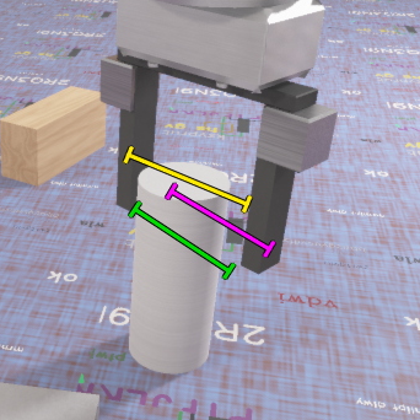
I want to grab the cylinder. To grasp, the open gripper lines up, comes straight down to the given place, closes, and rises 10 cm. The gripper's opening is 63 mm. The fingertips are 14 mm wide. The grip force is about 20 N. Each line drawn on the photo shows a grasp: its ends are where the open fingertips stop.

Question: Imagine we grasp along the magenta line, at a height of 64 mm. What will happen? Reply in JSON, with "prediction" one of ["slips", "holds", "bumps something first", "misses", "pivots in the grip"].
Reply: {"prediction": "slips"}
